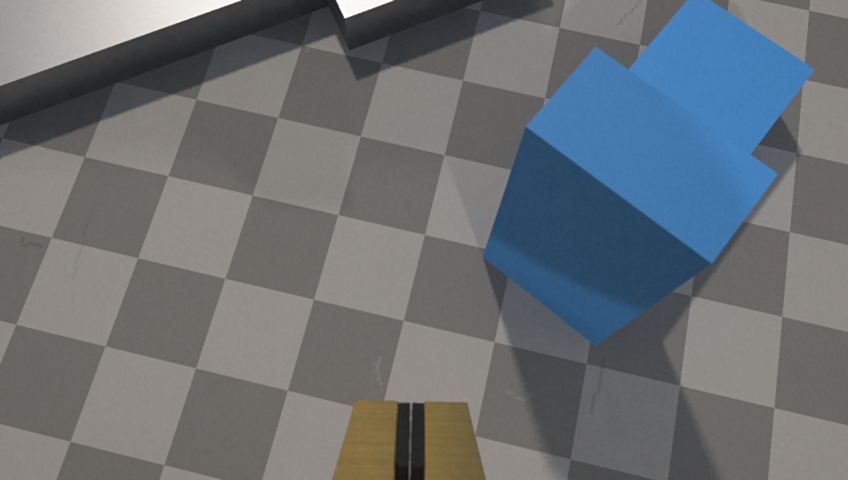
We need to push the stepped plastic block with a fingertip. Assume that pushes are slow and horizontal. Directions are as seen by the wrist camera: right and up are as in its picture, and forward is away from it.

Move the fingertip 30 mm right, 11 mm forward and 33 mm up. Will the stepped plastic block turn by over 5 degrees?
No.

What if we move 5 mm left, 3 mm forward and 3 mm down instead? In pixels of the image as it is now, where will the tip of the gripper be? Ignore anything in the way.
[377, 448]

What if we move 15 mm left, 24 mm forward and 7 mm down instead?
[331, 438]

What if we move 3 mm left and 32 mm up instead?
[387, 218]

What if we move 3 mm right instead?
[433, 431]

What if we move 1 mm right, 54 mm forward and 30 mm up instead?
[419, 236]

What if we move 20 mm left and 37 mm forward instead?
[315, 383]
